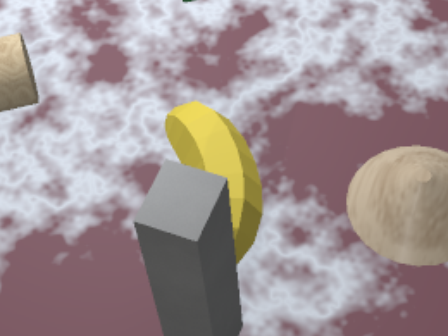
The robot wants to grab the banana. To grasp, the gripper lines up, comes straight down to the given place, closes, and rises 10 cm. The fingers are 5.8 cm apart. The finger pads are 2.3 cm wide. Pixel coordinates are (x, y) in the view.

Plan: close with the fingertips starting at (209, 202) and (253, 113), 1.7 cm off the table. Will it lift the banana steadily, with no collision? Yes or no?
No
